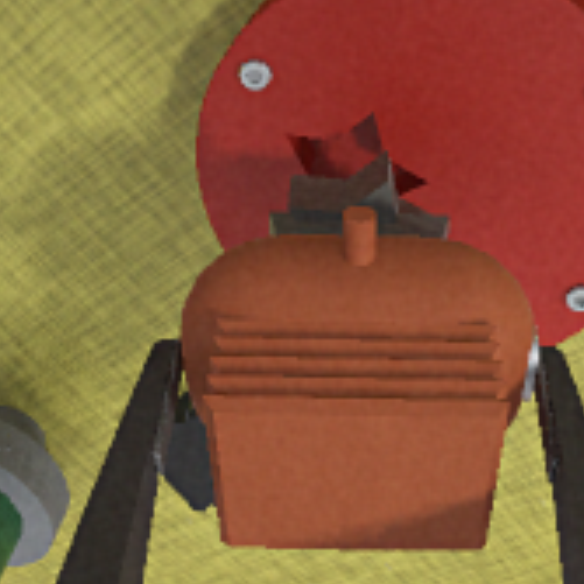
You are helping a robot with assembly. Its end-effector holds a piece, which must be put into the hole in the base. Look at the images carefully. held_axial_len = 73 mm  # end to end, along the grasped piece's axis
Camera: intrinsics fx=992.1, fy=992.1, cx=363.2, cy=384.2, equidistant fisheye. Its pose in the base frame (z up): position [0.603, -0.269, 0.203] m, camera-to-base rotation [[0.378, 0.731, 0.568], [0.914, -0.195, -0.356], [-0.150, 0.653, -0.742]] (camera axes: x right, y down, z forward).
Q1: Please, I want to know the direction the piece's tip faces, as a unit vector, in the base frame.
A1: [-0.06, -0.13, -0.99]
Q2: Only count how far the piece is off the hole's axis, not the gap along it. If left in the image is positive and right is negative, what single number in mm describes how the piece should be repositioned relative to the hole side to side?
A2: +4.1 mm
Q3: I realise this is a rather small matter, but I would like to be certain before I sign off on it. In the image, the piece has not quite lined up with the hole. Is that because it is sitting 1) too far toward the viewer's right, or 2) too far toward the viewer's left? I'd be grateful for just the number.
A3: 1
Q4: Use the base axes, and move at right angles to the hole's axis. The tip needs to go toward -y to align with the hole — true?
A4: Yes
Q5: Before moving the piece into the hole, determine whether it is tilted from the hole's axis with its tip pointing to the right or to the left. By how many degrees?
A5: Left, 8 degrees
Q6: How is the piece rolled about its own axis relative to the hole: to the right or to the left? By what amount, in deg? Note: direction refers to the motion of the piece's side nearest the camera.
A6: Right, 2 degrees
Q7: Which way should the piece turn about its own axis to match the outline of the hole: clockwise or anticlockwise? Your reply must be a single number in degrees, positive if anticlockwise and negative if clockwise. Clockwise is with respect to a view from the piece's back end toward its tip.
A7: 2
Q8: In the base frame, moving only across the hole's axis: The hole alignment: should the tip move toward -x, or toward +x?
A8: -x
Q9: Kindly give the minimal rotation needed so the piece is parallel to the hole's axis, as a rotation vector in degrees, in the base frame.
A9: [8, -3, 0]
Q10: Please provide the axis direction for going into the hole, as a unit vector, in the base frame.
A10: [0.00, 0.00, -1.00]
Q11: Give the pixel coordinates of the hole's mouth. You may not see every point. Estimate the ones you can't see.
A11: [350, 178]
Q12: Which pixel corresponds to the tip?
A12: [359, 215]
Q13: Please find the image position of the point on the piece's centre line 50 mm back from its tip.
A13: [356, 380]
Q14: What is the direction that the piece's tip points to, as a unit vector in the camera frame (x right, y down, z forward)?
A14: [0.01, -0.66, 0.75]
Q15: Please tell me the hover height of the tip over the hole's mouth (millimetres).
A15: 13.9 mm
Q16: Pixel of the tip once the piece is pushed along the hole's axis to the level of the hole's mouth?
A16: [369, 181]
